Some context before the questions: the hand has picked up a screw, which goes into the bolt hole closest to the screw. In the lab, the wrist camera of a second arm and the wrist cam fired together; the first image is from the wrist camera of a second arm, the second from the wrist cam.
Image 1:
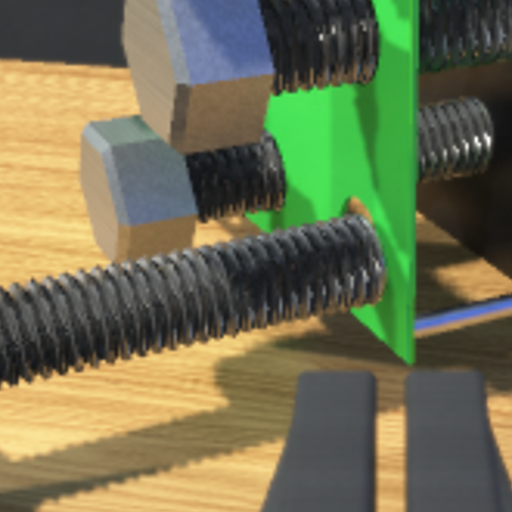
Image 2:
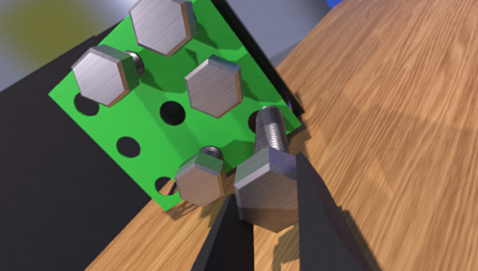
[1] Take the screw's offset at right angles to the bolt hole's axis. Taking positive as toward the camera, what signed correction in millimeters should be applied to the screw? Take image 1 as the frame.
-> -7 mm
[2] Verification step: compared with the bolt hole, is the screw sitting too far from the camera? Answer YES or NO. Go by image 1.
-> NO
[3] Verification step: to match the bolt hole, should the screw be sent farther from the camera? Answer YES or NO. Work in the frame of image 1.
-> YES
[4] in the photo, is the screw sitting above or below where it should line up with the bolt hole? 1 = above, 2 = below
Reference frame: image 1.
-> 2
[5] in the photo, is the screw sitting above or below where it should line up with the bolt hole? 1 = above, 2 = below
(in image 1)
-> 2
